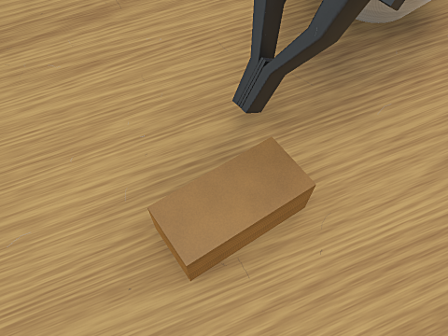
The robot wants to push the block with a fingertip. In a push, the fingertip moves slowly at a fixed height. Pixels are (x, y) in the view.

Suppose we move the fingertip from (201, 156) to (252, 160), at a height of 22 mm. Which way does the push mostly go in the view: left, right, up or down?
right

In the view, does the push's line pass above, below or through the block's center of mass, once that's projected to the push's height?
Above it

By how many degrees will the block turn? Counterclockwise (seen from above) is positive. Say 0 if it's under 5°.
-16
